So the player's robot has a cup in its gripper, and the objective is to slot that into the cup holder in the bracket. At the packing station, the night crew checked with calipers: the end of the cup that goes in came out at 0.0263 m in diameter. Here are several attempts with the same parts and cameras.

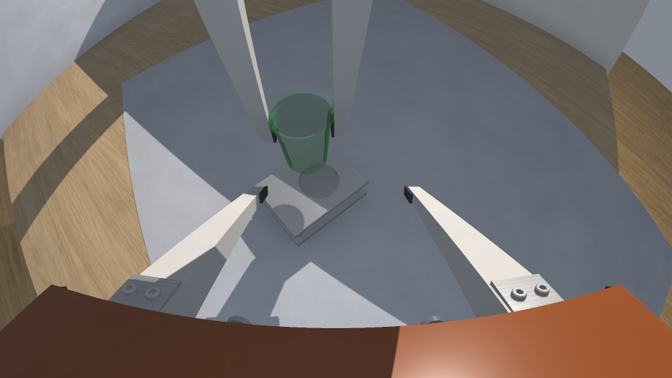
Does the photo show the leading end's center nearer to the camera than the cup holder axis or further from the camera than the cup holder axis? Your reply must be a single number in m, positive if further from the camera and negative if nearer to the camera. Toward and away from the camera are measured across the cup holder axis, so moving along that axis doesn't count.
0.004
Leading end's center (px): (306, 156)
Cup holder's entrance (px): (318, 180)
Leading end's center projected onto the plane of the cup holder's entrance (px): (309, 176)

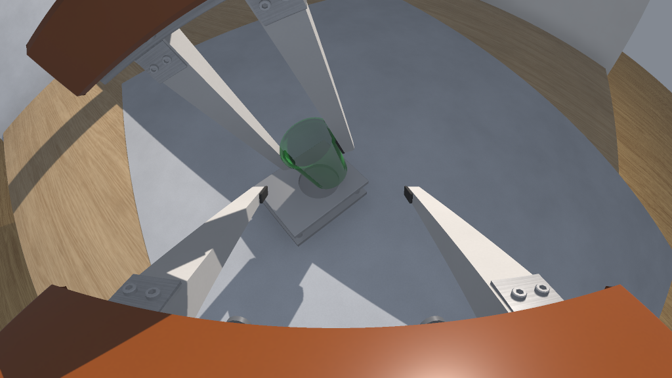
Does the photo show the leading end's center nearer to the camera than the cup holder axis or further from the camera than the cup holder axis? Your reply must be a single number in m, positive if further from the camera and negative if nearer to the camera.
0.004
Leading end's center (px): (329, 171)
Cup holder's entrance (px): (318, 180)
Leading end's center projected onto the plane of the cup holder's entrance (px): (329, 175)

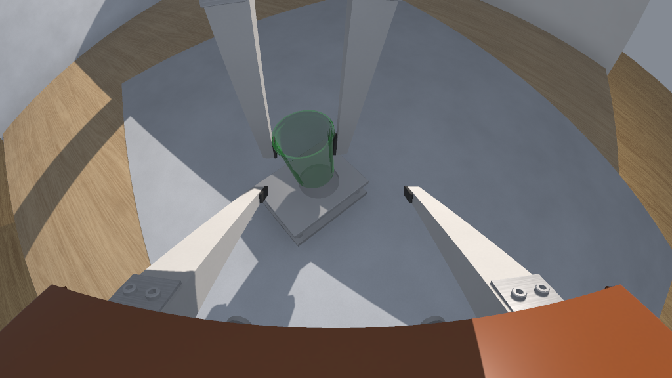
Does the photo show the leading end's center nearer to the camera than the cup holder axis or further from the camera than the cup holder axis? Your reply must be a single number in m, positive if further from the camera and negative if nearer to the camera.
-0.001
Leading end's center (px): (314, 171)
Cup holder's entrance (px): (318, 180)
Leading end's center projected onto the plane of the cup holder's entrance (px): (315, 181)
